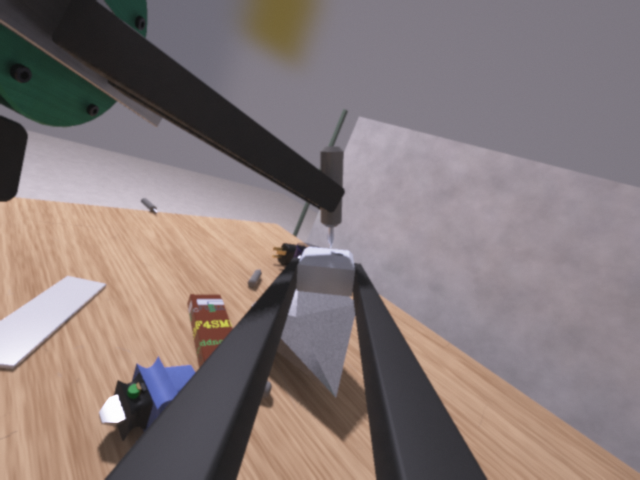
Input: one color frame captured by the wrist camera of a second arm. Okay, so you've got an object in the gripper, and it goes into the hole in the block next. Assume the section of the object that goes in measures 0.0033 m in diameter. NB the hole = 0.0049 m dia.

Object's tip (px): x=330, y=247
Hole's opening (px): x=338, y=254
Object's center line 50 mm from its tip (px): x=332, y=146
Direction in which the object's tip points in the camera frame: [0.00, 0.92, 0.38]
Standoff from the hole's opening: 1.6 mm
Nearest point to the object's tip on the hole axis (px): x=339, y=251
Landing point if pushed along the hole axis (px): x=330, y=250
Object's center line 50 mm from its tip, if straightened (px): x=339, y=147
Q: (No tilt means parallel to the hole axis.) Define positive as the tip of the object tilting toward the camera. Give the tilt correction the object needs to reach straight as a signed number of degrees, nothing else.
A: 7
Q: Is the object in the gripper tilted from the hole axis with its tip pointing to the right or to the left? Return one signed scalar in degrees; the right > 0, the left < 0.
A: 4
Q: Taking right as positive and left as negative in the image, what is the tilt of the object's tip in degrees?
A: 4°
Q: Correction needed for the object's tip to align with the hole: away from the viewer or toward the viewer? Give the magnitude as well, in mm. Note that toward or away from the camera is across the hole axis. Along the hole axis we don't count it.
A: Toward, 4.9 mm
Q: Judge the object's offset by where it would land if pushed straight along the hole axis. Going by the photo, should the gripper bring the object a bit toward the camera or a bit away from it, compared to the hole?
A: A bit toward the camera, 4.9 mm.
